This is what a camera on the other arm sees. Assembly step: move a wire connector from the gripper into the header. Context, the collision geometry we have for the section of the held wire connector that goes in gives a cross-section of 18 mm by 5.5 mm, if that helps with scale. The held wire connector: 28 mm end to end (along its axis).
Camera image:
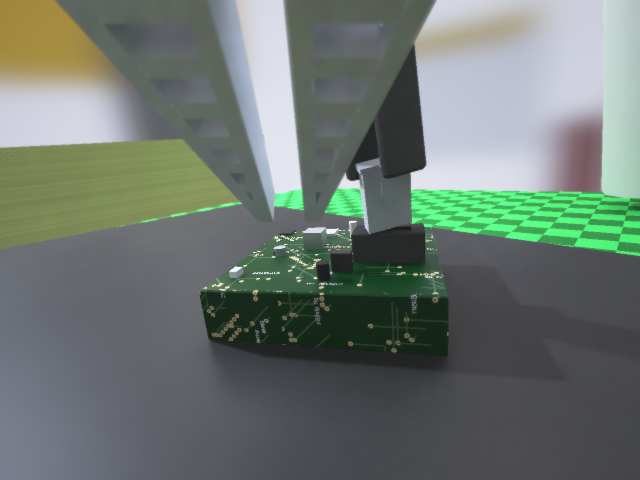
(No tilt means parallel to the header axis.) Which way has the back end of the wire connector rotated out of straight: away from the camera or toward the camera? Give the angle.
Toward the camera, 20°
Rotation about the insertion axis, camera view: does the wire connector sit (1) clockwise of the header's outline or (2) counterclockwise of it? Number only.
2
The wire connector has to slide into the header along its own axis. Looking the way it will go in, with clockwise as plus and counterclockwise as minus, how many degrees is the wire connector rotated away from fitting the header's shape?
-24°
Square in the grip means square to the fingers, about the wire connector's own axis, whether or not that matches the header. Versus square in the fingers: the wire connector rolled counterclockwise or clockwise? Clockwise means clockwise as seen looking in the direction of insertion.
Clockwise
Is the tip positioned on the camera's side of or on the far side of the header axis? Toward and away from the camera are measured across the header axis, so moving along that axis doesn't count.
Camera's side
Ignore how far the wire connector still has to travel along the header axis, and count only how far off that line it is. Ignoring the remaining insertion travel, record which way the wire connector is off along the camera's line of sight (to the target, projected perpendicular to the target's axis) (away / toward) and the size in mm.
Toward, 3.1 mm
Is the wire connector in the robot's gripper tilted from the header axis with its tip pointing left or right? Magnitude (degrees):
Right, 2°
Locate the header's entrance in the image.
(388,228)
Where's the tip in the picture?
(388,225)
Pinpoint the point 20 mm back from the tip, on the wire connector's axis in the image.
(384,180)
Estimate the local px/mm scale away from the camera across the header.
0.6
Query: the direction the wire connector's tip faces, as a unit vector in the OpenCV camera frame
[0.18, 0.81, 0.56]
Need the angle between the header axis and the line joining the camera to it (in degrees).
76°
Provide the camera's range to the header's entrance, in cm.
14.2 cm
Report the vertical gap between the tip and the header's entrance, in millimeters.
2.1 mm
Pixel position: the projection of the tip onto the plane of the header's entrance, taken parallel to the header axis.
(388,230)
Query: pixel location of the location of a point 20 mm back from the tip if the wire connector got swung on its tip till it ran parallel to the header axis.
(386,175)
